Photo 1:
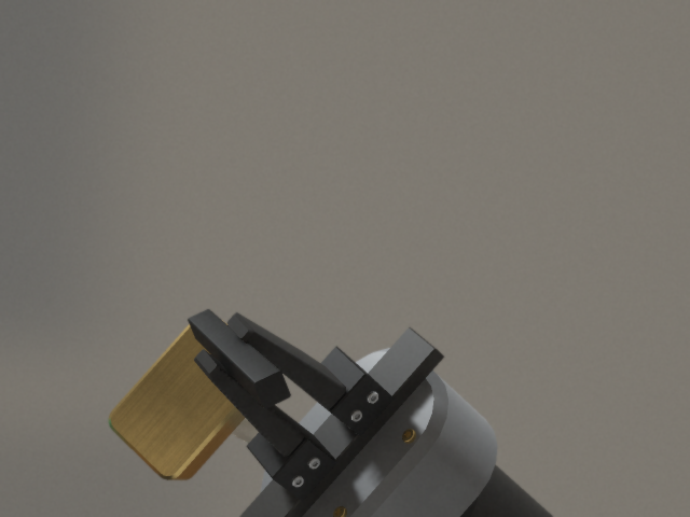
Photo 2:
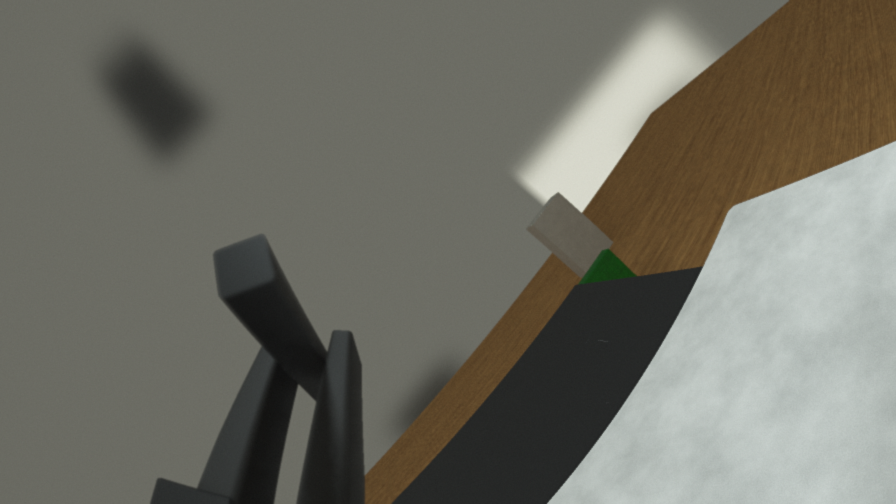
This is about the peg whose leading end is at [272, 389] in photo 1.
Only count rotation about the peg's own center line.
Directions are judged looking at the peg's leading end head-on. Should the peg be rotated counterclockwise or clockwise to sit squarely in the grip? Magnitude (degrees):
26° counterclockwise
